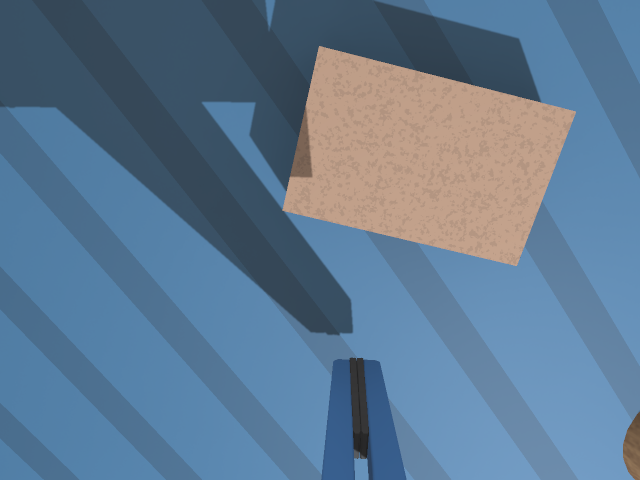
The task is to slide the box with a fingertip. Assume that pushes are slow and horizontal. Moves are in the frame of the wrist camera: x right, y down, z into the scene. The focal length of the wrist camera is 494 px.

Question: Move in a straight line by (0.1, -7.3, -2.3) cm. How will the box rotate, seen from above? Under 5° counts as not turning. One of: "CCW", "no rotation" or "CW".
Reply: CW

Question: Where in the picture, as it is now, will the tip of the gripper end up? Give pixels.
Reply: (365, 130)

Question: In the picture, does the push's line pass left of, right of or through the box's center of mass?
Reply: Left of it
